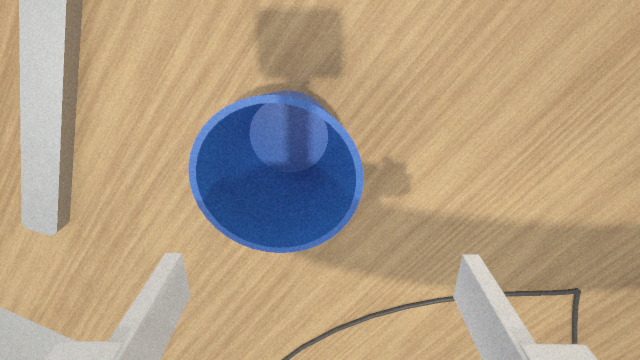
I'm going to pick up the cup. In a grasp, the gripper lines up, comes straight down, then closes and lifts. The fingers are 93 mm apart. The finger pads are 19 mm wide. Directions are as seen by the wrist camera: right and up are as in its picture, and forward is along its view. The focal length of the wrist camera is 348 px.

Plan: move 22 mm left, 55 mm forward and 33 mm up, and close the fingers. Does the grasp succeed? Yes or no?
Yes

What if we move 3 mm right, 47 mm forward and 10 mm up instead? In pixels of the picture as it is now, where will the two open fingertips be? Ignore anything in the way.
(230, 224) and (423, 225)

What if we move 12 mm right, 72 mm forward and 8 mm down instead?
(258, 251) and (427, 252)

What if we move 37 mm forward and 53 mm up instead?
(219, 133) and (425, 133)
